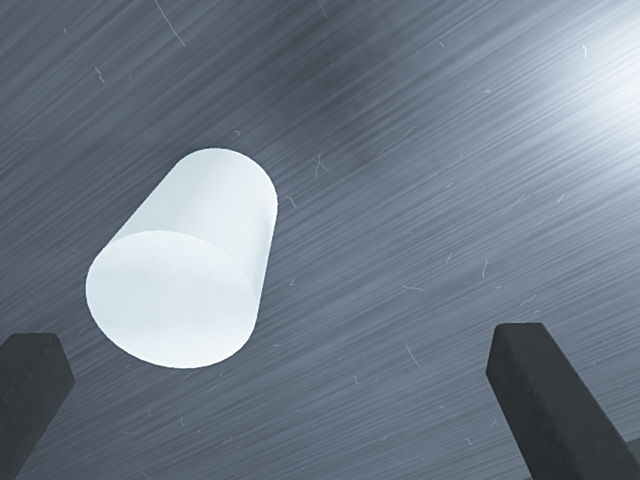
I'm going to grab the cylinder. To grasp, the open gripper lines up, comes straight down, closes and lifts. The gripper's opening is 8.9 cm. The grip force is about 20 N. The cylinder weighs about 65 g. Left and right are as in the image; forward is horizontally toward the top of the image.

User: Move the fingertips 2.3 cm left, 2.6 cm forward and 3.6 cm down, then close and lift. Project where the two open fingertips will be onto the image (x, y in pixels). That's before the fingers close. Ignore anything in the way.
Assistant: (19, 182) and (367, 174)

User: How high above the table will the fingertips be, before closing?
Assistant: 3.6 cm

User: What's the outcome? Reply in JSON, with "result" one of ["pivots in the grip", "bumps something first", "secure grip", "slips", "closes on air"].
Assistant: {"result": "slips"}
